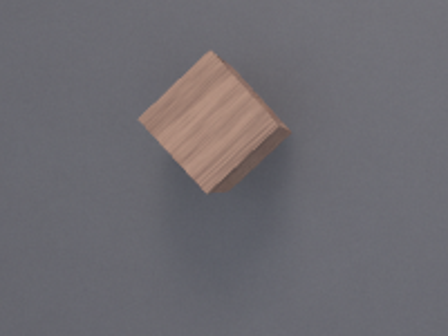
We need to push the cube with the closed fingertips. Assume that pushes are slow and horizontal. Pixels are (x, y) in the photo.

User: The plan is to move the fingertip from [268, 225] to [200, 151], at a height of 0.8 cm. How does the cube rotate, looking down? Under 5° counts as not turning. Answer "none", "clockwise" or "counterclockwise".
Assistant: clockwise
